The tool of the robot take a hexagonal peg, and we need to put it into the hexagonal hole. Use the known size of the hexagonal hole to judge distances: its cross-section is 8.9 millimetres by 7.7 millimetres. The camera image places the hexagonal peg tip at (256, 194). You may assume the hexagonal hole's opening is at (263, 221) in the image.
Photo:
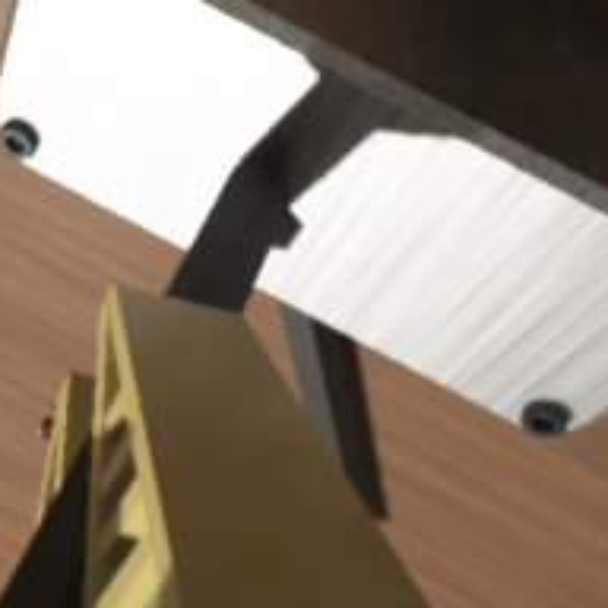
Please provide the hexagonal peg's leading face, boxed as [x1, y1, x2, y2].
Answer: [220, 163, 292, 224]

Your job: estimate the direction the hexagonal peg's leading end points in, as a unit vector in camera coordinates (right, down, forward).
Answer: [0.36, -0.61, 0.70]

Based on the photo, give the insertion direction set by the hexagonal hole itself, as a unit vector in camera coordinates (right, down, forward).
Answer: [0.41, -0.75, 0.52]

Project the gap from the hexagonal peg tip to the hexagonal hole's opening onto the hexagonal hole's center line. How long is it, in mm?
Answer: 1.1 mm

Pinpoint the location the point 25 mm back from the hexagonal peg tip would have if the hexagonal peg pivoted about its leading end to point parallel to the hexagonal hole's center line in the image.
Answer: (173, 359)

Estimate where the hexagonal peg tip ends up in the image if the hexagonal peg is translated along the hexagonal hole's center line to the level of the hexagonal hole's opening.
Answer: (259, 188)

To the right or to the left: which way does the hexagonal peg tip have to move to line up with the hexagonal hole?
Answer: right

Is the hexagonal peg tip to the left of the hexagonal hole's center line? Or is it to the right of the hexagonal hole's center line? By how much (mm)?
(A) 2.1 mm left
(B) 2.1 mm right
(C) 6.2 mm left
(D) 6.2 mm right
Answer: A

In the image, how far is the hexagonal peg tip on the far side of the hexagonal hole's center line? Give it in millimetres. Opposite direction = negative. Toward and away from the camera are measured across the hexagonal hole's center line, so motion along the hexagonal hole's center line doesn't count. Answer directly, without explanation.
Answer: -4.5

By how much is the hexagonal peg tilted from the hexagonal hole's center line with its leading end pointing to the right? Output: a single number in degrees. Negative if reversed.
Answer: 0

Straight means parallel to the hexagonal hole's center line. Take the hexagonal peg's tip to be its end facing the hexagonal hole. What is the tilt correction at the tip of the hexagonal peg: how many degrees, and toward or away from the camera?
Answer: 13° toward the camera
